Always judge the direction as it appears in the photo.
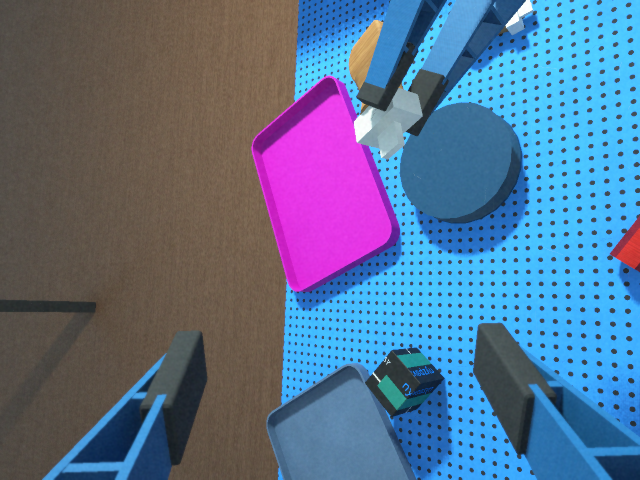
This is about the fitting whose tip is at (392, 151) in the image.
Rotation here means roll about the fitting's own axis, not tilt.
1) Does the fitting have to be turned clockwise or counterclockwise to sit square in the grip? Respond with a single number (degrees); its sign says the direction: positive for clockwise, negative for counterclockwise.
19
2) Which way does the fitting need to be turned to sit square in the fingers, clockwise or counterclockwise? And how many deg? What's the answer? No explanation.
clockwise, 19 deg
